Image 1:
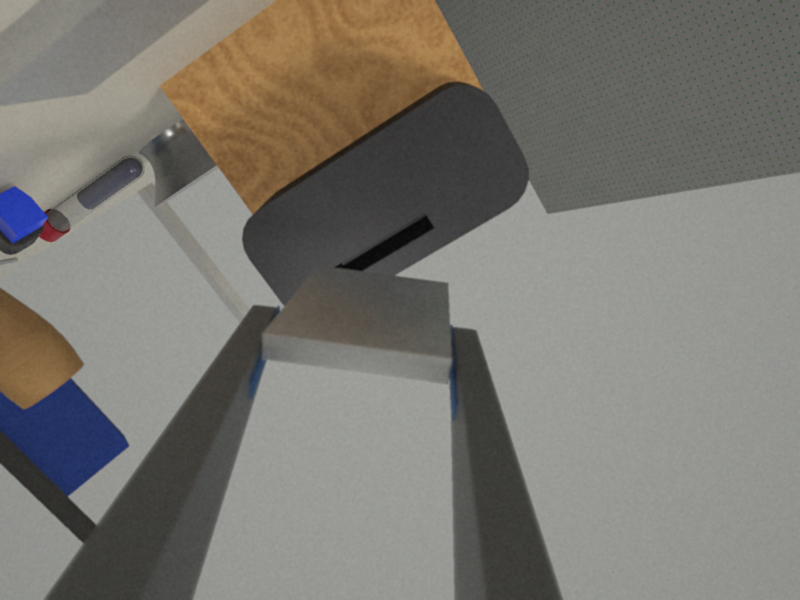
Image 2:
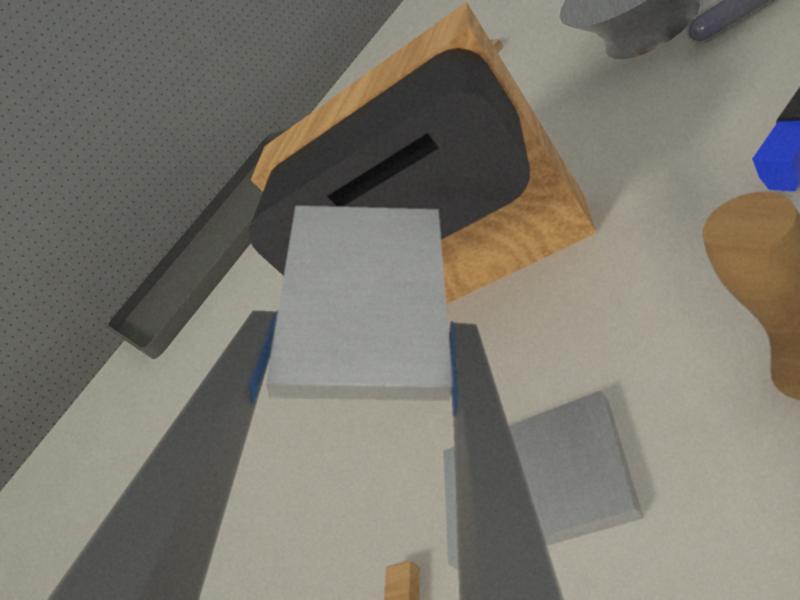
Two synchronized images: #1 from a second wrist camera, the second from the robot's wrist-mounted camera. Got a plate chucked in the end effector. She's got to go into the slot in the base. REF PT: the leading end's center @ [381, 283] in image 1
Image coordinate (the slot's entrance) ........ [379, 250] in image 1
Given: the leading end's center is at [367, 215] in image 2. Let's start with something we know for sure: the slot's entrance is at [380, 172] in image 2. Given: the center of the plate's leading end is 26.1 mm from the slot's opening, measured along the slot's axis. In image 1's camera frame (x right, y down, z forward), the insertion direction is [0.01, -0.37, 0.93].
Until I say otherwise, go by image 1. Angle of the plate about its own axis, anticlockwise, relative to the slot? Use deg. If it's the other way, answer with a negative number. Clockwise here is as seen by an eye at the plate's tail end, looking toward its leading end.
-39
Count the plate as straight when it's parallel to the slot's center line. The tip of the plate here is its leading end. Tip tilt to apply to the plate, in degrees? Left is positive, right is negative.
+3°
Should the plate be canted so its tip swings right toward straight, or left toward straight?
Left
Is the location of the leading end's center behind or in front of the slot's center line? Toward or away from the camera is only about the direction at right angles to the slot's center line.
behind
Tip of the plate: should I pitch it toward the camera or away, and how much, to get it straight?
Toward, 4°
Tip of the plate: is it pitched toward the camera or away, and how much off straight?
Away, 4°
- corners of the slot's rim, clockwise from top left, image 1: [325, 272], [425, 212], [434, 228], [336, 286]
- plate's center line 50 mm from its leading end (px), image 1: [360, 343]
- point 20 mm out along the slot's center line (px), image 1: [376, 269]
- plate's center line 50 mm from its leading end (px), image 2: [361, 358]
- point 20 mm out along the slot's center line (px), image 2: [376, 209]
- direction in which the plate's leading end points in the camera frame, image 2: [-0.01, -0.74, 0.67]
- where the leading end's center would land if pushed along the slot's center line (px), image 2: [374, 166]
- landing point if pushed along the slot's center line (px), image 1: [385, 257]
